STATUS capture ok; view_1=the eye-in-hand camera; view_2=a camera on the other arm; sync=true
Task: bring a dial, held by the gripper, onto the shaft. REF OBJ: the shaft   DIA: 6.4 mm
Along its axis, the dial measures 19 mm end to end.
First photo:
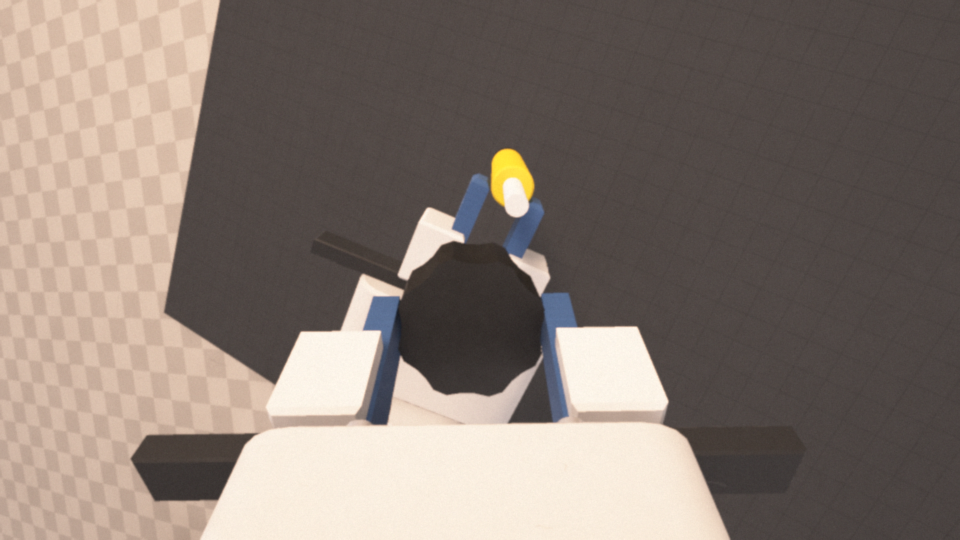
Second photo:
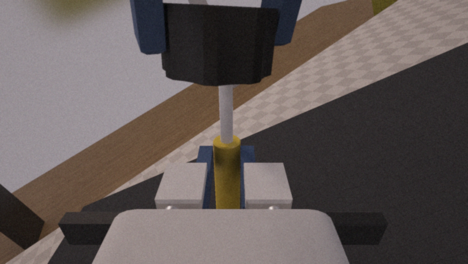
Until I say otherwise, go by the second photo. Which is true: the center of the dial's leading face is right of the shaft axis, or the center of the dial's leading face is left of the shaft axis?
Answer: Left
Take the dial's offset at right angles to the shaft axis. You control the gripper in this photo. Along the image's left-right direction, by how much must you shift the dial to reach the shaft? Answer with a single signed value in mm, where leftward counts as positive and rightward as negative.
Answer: -3.2 mm
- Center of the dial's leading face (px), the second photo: [217, 71]
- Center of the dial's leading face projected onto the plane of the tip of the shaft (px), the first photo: [471, 289]
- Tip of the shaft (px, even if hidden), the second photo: [225, 78]
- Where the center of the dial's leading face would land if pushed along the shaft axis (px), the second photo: [218, 101]
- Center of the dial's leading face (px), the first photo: [470, 302]
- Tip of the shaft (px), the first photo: [516, 205]
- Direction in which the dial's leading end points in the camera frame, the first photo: [-0.04, -0.28, 0.96]
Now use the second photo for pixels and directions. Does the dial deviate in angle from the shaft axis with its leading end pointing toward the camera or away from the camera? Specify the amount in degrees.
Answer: Toward, 3 degrees
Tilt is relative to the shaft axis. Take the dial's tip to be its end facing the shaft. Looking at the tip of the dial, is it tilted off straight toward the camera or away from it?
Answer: Toward
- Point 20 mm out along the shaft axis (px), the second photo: [224, 30]
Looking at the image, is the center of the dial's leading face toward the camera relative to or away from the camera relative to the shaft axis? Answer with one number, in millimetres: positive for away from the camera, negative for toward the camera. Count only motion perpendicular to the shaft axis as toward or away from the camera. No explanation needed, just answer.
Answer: -27.4
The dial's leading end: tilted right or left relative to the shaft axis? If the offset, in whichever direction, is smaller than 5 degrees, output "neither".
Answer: neither
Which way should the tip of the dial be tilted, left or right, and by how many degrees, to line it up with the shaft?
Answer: Right, 3 degrees
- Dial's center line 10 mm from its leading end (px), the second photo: [217, 39]
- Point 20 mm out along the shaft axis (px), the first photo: [520, 221]
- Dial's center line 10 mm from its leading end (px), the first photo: [470, 316]
